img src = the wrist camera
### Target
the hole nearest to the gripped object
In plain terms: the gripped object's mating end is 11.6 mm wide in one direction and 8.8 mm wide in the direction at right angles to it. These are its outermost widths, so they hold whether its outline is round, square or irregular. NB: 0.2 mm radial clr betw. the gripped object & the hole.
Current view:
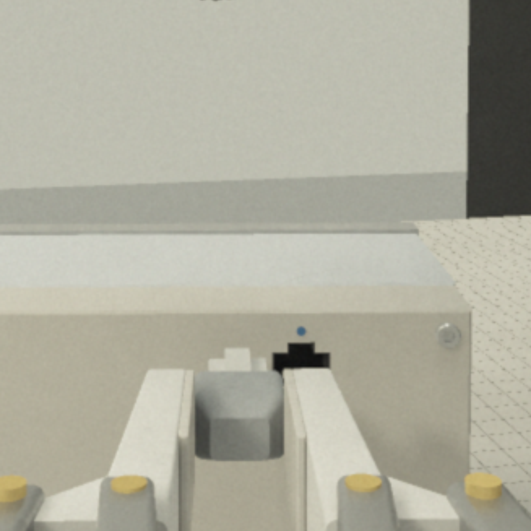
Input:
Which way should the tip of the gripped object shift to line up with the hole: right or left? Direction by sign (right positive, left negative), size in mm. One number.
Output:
13.5

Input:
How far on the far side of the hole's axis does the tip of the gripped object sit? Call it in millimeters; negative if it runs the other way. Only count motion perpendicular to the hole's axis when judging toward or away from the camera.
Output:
-4.6

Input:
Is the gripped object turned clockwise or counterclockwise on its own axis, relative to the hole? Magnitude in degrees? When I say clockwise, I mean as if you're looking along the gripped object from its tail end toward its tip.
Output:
0 degrees

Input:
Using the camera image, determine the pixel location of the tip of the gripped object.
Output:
(237, 373)

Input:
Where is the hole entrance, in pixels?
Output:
(301, 369)

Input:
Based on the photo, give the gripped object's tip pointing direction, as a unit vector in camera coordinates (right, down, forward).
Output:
[0.00, -0.07, 1.00]

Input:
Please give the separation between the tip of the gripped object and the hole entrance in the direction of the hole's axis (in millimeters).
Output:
10.5 mm

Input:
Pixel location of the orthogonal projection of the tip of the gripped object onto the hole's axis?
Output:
(304, 387)

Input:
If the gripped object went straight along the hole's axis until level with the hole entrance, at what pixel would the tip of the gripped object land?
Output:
(236, 356)
